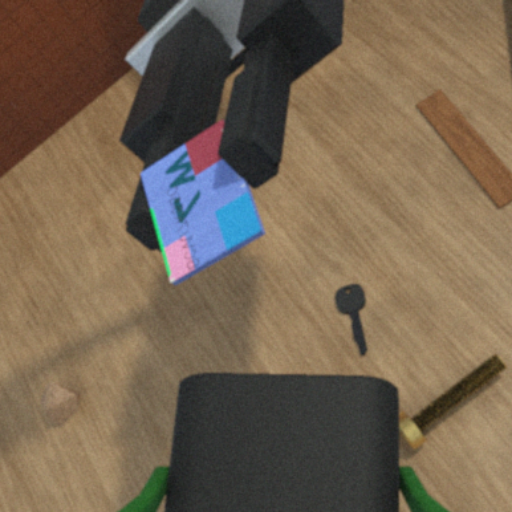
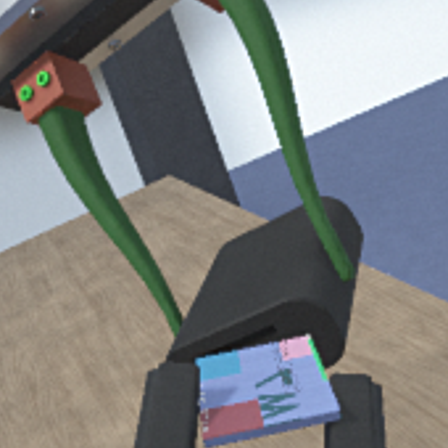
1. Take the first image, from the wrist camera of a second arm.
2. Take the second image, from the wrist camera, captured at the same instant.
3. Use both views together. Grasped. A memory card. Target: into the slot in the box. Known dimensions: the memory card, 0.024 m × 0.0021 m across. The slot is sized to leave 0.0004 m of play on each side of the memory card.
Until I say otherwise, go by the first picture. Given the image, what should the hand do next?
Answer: Tilt the memory card's rear end 20° to the right and 3° toward the viewer, pivoting on its leading end. Roll it 22° anticlockwise, as seen from its rear end. Move the memory card 19.2 mm to the right and 6.5 mm away from the viewer. Then guide it straight in.
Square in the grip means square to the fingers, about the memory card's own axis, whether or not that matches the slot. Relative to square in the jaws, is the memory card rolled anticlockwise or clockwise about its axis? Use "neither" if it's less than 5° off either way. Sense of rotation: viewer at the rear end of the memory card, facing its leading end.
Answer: Anticlockwise
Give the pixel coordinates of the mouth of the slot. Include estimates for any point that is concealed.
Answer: (296,383)
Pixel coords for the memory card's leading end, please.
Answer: (217,259)
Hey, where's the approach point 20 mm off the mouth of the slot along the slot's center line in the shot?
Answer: (300,301)
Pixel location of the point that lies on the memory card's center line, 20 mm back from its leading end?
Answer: (195,187)
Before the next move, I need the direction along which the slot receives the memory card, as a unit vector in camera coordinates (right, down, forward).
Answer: [-0.06, 0.94, -0.34]
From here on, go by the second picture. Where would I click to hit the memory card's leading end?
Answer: (253,351)
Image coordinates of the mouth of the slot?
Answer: (233,346)
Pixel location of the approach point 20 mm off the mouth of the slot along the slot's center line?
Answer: (215,396)
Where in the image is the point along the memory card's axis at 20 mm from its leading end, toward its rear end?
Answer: (264,397)
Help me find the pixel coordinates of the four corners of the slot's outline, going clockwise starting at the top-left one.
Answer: (191,359), (272,324), (279,333), (197,367)
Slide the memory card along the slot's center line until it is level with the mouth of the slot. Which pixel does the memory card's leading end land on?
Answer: (274,289)
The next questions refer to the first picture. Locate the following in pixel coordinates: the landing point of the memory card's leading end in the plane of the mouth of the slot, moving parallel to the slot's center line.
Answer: (206,365)
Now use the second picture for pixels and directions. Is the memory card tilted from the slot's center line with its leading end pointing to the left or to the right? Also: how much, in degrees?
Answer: 13° left
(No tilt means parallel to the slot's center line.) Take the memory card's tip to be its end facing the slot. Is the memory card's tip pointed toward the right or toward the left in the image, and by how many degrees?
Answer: Toward the left, 13°
